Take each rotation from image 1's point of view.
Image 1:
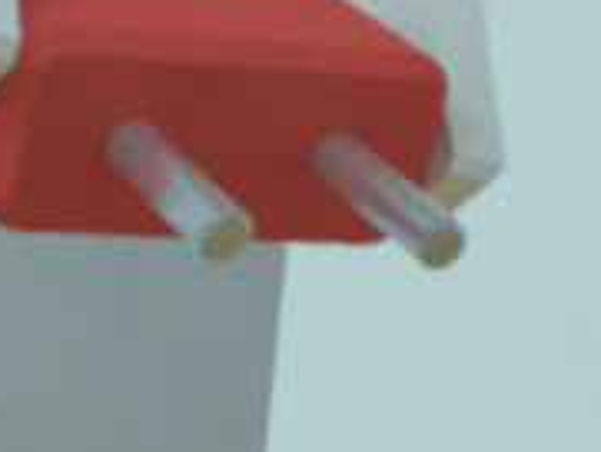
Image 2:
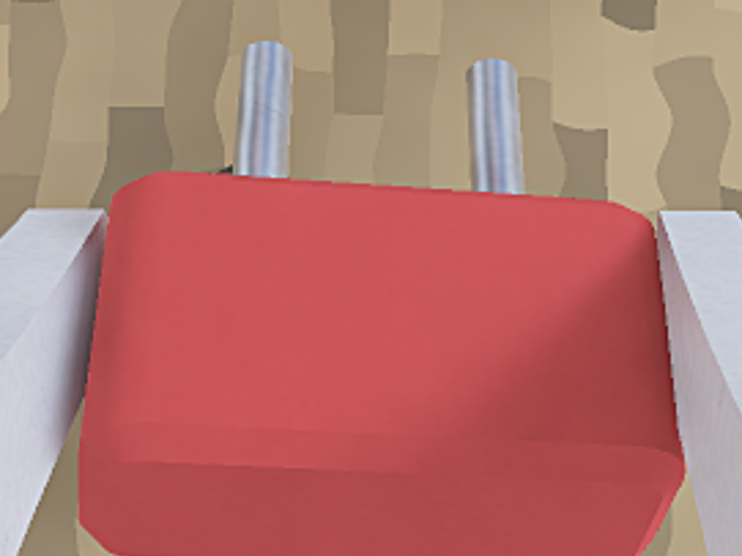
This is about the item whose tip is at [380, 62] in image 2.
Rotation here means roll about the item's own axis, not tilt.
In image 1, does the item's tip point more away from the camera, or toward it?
toward

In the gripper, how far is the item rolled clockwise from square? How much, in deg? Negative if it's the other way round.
-8.9

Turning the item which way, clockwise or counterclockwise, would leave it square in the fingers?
clockwise
